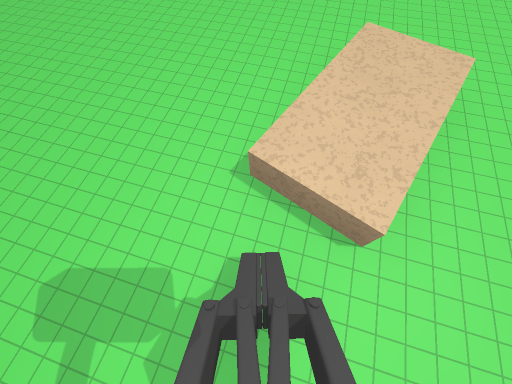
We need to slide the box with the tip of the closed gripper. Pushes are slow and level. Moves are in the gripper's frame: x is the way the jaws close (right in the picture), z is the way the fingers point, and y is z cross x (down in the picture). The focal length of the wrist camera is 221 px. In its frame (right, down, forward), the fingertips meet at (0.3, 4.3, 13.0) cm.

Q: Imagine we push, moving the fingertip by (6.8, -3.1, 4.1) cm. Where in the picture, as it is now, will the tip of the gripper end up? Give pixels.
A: (357, 184)

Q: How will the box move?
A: It slides, and turns counterclockwise by about 10° (seen from above).
